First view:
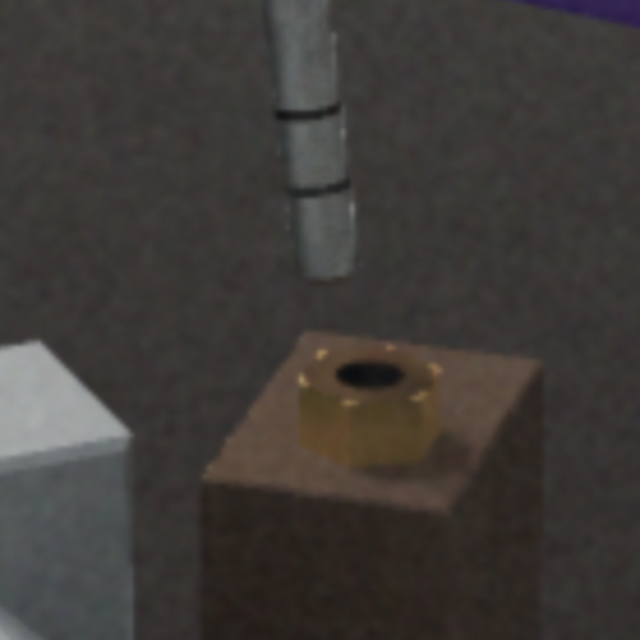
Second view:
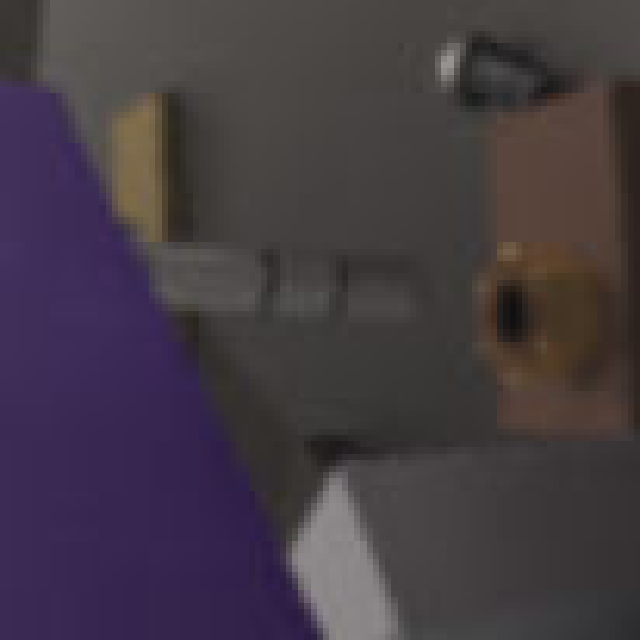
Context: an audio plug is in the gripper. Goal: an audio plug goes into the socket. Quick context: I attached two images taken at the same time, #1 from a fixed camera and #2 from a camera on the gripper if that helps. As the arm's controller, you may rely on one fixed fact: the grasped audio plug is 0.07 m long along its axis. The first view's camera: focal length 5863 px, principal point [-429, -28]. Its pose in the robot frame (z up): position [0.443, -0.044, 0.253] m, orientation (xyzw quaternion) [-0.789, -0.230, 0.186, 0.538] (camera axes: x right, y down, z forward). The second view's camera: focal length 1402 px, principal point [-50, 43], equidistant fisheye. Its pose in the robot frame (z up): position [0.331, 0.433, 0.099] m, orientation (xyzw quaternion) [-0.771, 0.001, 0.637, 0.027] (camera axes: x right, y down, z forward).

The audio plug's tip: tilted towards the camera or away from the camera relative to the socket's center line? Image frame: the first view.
towards
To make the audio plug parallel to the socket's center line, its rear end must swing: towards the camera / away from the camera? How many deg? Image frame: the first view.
7° towards
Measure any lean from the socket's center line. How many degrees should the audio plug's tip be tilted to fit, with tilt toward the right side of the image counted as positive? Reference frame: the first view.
-7°
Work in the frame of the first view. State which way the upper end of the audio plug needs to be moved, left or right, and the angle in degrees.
Right, 7 degrees
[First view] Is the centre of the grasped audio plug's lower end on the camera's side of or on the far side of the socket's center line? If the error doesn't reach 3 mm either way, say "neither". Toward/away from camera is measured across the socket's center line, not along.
far side
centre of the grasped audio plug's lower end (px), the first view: [328, 278]
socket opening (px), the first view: [369, 375]
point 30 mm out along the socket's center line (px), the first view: [370, 83]
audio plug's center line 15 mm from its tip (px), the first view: [310, 127]
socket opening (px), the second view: [510, 314]
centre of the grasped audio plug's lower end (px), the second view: [418, 290]
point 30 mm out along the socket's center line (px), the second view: [246, 324]
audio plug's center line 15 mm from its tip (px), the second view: [281, 282]
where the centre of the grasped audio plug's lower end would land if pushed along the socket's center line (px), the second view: [483, 287]
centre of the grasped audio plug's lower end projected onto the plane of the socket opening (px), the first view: [328, 355]
